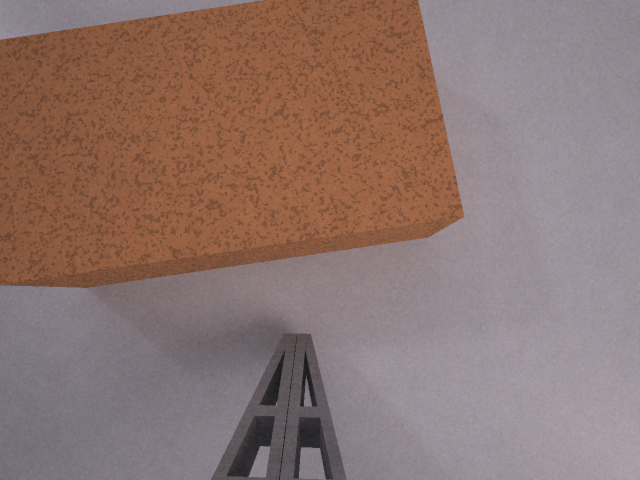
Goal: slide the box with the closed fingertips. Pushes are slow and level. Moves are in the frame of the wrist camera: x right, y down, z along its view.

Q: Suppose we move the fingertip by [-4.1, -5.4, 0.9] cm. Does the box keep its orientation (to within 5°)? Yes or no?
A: No

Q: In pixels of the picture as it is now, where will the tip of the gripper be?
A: [184, 186]

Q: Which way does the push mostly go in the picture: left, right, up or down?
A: up

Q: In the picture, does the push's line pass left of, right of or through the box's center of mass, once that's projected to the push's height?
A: Left of it
